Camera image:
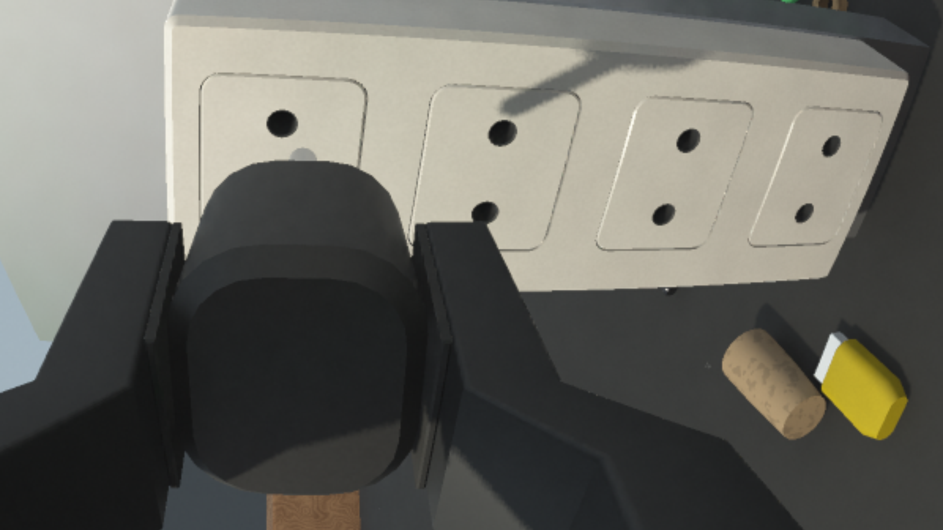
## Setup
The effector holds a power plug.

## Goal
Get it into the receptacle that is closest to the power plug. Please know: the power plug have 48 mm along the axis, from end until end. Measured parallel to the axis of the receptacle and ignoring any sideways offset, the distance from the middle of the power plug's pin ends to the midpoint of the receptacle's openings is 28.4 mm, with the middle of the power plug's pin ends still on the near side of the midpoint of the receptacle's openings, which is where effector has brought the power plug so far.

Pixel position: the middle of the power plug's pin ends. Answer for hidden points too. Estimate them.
(302, 217)
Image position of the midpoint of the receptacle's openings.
(279, 166)
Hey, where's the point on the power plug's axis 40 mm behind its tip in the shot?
(297, 353)
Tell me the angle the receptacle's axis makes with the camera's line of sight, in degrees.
31 degrees
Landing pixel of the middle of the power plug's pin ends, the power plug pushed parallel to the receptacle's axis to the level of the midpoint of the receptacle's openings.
(297, 131)
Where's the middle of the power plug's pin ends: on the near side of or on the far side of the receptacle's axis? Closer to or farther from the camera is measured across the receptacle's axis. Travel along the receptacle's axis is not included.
near side
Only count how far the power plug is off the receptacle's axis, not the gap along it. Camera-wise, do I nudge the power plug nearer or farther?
farther
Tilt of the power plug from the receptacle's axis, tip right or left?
right
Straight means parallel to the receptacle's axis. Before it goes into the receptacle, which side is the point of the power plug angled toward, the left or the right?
It's angled toward the right.
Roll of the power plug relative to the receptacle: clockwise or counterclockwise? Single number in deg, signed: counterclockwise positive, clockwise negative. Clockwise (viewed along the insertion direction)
3
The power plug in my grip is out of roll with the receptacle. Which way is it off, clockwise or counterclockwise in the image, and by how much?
Counterclockwise, by 3°.
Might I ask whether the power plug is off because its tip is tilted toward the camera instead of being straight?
No
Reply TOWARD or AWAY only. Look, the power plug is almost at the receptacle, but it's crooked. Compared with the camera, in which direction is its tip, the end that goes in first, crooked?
AWAY
